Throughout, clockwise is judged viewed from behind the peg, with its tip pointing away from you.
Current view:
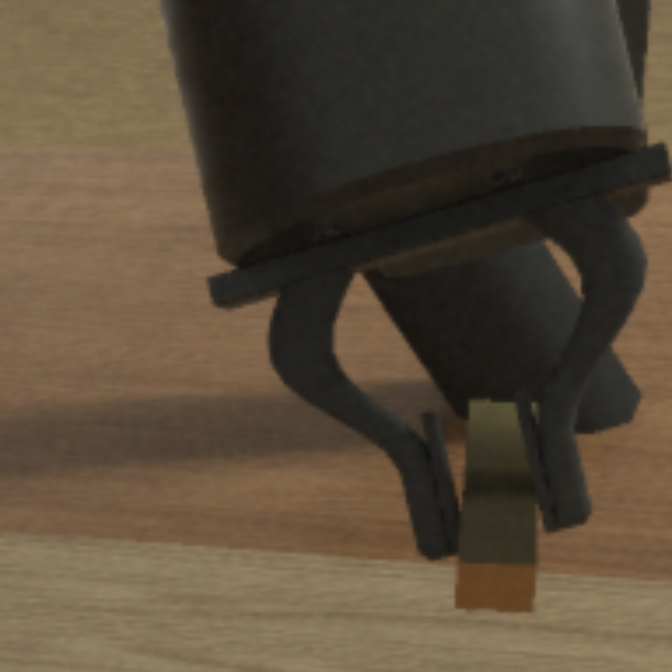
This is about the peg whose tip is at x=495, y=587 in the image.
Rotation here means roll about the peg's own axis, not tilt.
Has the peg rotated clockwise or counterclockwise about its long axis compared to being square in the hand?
Counterclockwise
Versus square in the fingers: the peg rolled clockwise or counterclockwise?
Counterclockwise
